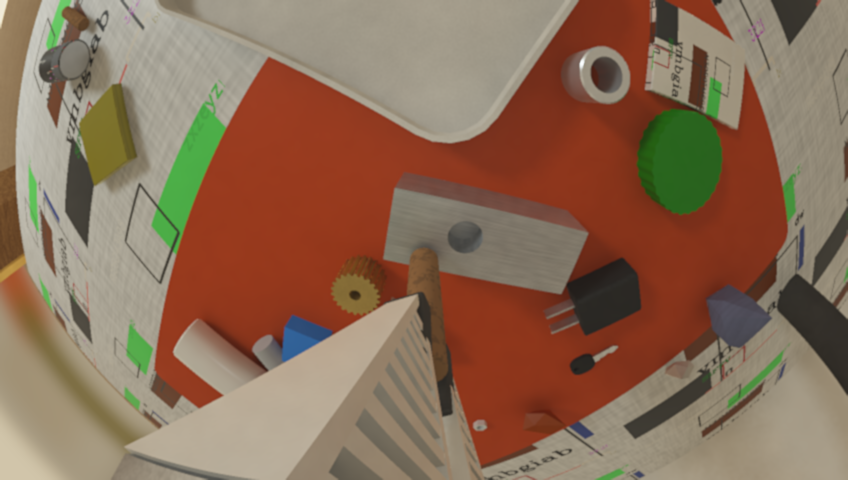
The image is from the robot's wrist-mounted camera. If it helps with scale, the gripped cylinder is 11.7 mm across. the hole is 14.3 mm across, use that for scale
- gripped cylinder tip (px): (423, 260)
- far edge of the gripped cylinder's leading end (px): (424, 272)
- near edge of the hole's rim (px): (466, 221)
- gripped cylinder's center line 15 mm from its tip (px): (424, 279)
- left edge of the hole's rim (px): (447, 237)
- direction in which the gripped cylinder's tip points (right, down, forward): [0.00, -0.40, 0.92]
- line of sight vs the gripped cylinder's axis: 28°
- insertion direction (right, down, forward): [0.07, -0.43, 0.90]
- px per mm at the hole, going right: 2.5
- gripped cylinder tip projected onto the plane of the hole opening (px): (424, 258)
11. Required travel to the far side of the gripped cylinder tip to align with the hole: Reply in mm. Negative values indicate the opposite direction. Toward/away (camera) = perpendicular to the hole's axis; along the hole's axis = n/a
-10
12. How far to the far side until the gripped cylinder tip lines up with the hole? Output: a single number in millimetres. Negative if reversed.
-10
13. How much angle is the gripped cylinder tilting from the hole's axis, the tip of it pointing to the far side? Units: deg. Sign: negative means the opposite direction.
2
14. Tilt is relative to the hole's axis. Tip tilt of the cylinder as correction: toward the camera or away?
As correction, the tip should be tilted 2° toward the camera.
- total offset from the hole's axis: 19 mm
